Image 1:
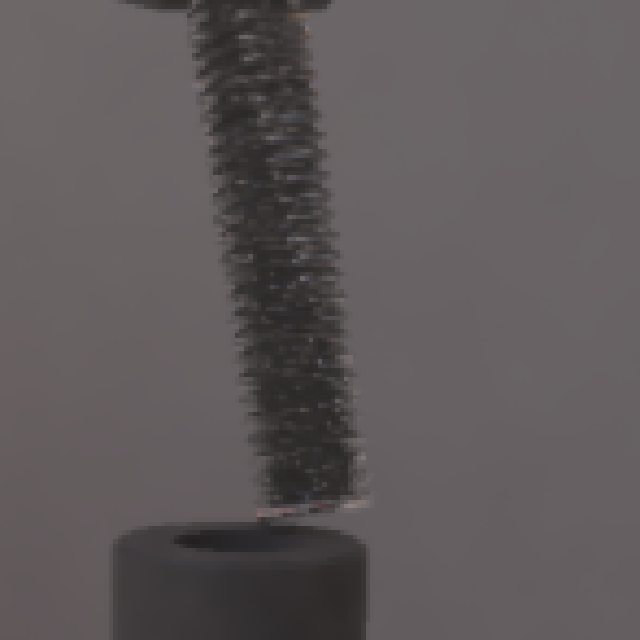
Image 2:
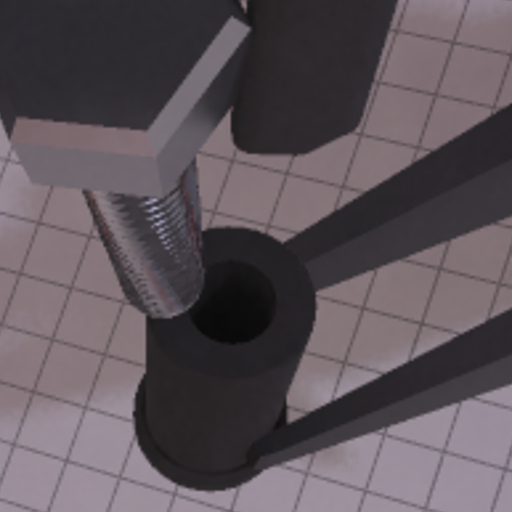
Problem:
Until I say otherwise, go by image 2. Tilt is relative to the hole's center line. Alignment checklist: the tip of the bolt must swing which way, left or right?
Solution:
left
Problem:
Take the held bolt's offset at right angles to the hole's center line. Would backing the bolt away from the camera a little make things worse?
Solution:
Yes
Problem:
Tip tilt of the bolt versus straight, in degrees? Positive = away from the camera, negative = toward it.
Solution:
+14°
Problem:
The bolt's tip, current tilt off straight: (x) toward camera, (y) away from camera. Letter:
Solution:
y
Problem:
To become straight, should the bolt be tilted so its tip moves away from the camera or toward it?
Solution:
It should be tilted so its tip moves toward the camera.
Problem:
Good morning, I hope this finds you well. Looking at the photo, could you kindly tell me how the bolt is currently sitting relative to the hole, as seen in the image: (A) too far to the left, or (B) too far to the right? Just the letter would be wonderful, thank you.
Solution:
A
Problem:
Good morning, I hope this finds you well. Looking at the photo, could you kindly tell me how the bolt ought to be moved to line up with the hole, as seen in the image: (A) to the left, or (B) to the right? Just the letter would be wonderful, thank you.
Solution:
B
